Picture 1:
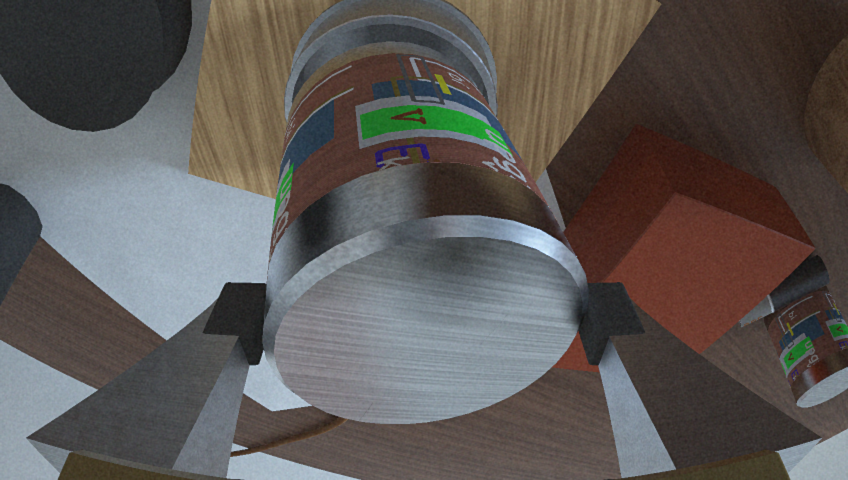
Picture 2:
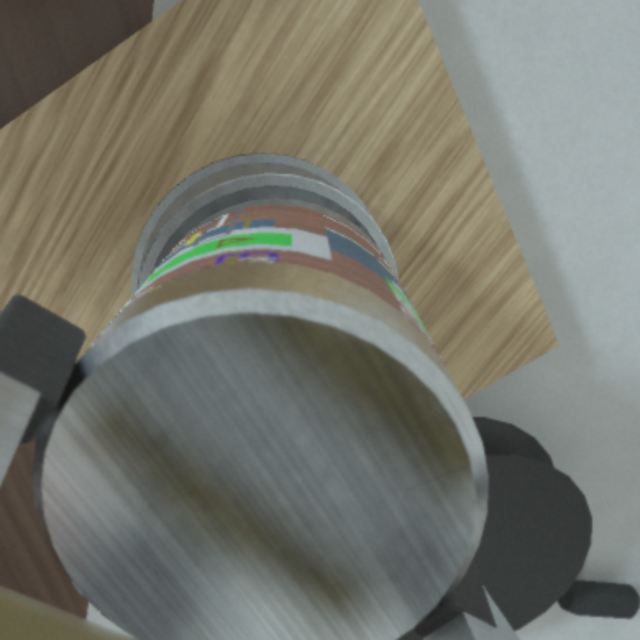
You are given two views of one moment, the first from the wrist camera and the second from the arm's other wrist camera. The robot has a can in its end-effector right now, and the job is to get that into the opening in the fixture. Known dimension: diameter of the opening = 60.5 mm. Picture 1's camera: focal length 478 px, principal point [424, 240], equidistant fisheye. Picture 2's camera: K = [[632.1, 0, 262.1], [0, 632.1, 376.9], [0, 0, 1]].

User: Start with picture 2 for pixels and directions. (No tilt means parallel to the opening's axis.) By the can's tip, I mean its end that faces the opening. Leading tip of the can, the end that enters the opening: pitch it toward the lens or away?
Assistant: Toward the lens
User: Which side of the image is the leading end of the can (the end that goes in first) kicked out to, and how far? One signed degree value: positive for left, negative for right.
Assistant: -8°
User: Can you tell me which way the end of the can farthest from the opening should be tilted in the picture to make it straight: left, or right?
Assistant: Right
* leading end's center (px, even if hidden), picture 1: [387, 134]
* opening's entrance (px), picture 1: [389, 117]
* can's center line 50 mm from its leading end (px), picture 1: [412, 255]
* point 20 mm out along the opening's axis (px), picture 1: [385, 155]
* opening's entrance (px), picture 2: [270, 311]
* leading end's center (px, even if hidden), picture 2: [276, 325]
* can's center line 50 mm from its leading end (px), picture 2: [265, 426]
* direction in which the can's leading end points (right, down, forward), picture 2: [0.05, -0.40, 0.91]
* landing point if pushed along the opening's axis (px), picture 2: [271, 311]
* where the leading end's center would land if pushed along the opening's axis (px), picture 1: [389, 117]
